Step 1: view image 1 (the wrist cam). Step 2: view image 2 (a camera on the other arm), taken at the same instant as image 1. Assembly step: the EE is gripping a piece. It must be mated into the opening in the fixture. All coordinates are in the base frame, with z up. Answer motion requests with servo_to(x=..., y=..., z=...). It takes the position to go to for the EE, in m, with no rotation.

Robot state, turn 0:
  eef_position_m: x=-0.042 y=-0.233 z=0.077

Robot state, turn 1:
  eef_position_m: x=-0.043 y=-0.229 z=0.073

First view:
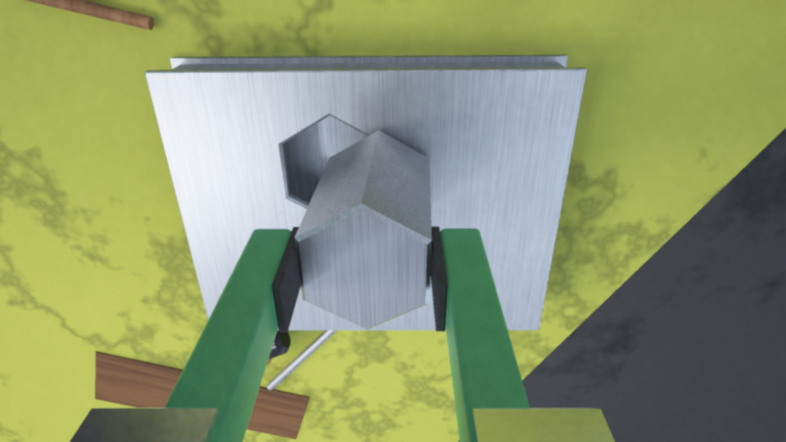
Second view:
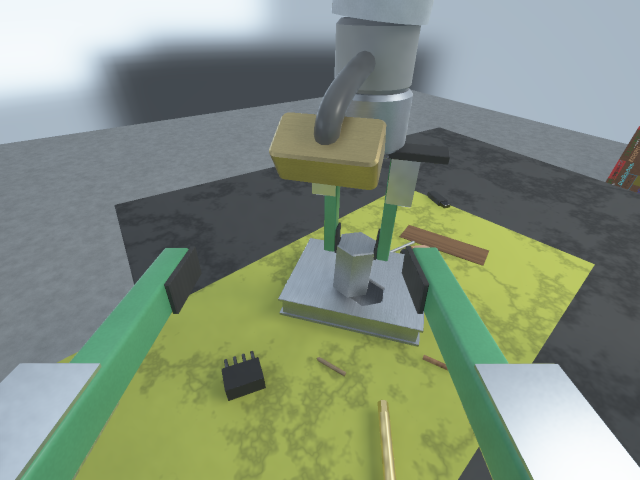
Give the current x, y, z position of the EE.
x=-0.043 y=-0.229 z=0.073
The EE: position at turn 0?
x=-0.042 y=-0.233 z=0.077
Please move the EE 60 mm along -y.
servo_to(x=-0.043, y=-0.289, z=0.073)
